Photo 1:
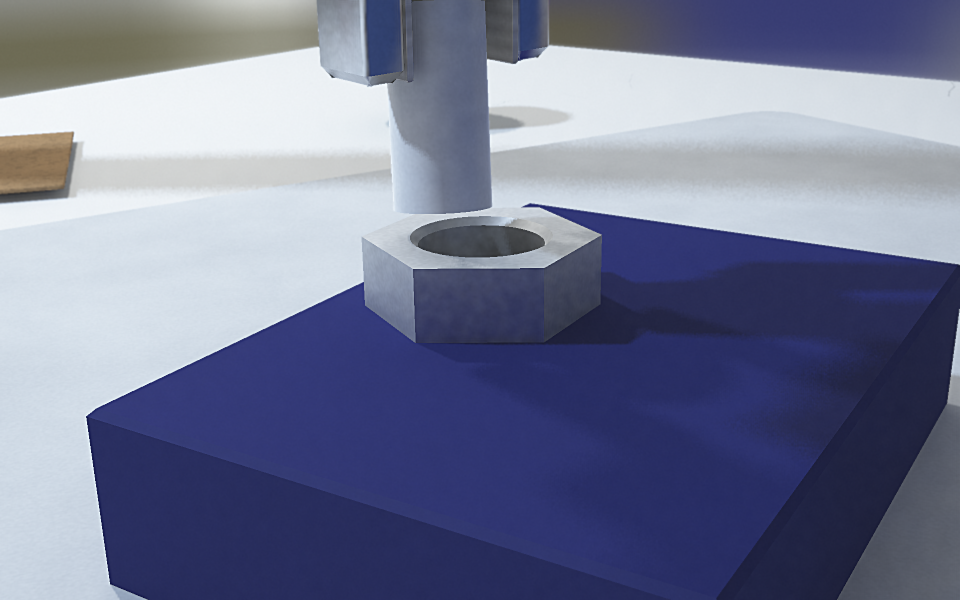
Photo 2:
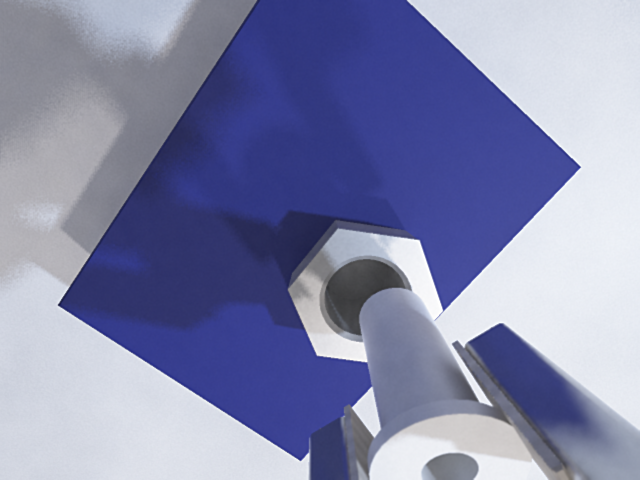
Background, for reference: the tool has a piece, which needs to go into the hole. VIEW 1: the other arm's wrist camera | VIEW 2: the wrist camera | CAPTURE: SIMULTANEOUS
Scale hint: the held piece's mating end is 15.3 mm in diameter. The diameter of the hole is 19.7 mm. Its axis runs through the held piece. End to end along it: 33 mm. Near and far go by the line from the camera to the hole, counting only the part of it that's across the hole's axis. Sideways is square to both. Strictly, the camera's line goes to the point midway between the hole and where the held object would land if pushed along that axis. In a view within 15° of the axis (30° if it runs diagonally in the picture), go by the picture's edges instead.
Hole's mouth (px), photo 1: [481, 235]
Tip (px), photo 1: [443, 207]
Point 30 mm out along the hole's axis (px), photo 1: [478, 38]
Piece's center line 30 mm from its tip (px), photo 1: [434, 8]
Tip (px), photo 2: [393, 317]
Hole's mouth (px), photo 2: [365, 300]
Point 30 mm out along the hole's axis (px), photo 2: [395, 385]
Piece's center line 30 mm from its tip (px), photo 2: [440, 447]
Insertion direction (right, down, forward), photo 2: [0.00, -0.23, 0.97]
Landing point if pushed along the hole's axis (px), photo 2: [389, 309]
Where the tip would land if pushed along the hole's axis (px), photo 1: [443, 233]

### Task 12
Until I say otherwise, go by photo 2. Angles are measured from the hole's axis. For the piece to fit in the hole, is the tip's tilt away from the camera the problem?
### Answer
No

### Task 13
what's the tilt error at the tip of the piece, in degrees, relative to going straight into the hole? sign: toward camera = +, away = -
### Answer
+8°

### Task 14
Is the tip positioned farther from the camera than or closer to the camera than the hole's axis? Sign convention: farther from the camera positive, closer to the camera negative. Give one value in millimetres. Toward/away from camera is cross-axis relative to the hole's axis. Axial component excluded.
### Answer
+4.3

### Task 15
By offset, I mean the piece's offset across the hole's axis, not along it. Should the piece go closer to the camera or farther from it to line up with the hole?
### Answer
Closer

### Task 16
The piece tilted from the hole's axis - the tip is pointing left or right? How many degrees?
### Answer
Right, 3°

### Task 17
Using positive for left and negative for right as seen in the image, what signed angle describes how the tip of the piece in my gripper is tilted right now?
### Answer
-3°

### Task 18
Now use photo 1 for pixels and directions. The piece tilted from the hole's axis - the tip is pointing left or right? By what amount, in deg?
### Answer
Right, 1°

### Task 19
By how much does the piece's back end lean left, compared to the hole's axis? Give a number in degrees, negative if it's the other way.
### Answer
+1
